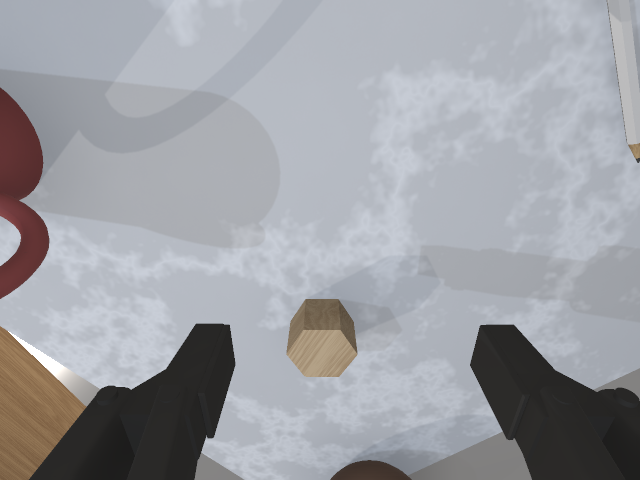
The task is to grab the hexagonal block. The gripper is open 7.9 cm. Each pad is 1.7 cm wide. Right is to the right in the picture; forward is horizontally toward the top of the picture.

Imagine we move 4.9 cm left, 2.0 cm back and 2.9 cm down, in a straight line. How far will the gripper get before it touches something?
All the way

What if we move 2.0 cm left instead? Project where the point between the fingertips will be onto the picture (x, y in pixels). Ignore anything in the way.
(292, 344)

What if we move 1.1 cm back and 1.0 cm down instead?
(349, 349)
